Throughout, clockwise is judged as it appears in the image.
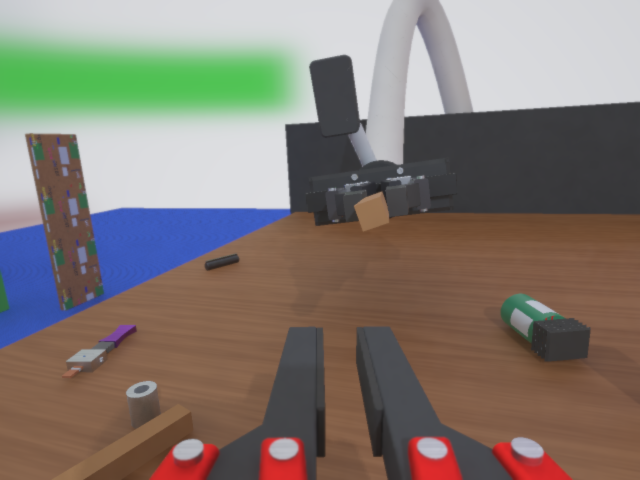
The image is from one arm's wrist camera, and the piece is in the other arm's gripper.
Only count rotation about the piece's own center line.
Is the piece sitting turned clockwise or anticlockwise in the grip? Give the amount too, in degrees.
12.4 degrees anticlockwise
